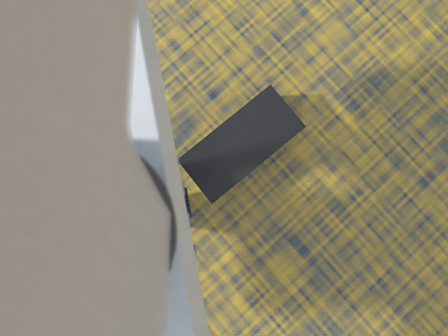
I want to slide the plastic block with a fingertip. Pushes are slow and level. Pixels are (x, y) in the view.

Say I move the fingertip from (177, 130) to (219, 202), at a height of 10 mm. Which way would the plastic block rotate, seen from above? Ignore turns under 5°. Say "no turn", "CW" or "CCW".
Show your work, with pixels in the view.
In the view, it goes mostly down.
The center of mass is at (241, 145).
The push's line passes left of the center of mass.
Pushing down, left of the center of mass, turns it counterclockwise.
Answer: CCW
